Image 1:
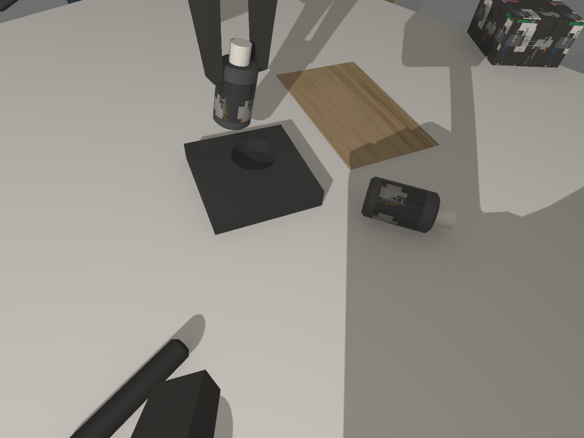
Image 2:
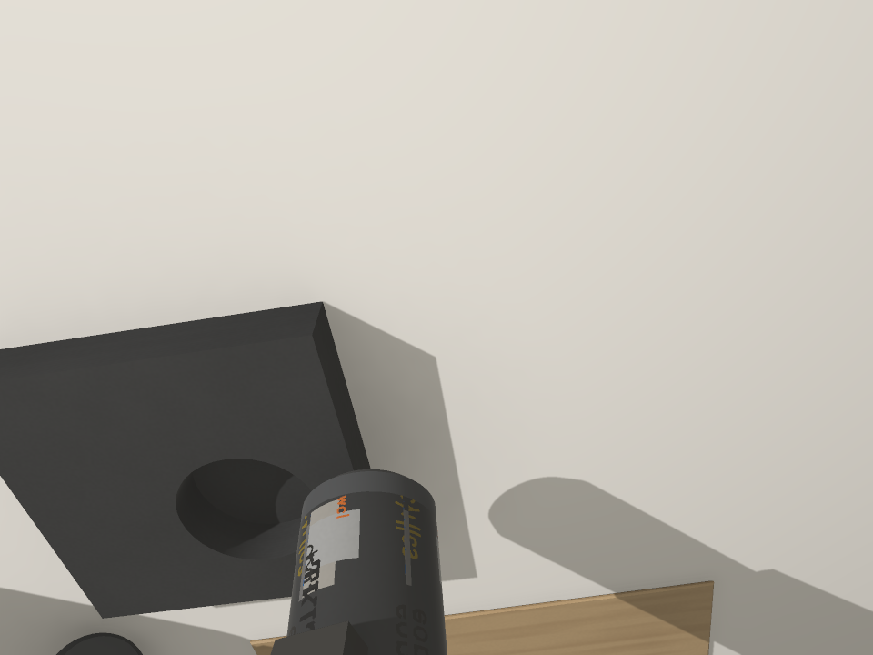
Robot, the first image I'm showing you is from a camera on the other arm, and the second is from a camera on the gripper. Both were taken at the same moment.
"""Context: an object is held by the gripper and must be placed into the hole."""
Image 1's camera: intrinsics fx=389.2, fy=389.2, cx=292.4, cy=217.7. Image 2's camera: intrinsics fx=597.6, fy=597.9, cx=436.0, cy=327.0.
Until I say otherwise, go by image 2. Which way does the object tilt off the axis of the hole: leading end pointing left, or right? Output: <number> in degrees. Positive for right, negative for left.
-5
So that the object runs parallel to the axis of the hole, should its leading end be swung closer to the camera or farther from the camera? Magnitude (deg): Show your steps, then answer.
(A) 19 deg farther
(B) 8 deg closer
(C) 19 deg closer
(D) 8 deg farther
Leading end at [369, 503]
20 mm back along its center line: [367, 603]
If it were straight, that would be at [360, 593]
The difference has a component of 10.6 px farther from the camera
At about 3.79 px/mm, that's 10.6 / 3.79 = 2.8 mm
Its back end leans asin(2.8 / 20) = 8° that way, so its leading end points closer to the camera
So: D
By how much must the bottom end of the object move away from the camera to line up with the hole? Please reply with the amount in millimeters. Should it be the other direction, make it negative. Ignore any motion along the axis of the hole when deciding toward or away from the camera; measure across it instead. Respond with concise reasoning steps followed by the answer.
Image 2: leading end at [369, 503], hole at [248, 512]
Image 1: leading end at [231, 121], hole at [254, 154]
Let g be the gap along the axis, d the offset away from image 2's camera, and s the offset to the right in image 2
s ≈ 23.9 mm
In image 2 it looks -7.0 mm out along the axis: 0.76 g + 0.65 d - 0.07 s = -7.0
In image 1 it looks -15.7 mm across the axis (right is positive): 1.0 d + 0.08 s = -15.7
Solving: g = 8.1 mm, d = -17.6 mm
So: 17.6
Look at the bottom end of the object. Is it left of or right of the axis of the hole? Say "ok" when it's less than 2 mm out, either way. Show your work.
Leading end at [369, 503], hole at [248, 512]
Gap along the axis ≈ 8.1 mm
Pushed straight in, it lands at [373, 474]
Its miss has a component of 112.7 px right
Scale that way ≈ 4.72 px/mm
Offset = 112.7 / 4.72 = 23.9 mm
So: right
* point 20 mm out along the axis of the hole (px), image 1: [254, 130]
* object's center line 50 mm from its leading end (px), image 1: [240, 49]
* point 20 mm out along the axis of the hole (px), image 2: [222, 593]
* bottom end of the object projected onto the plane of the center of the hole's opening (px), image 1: [232, 130]
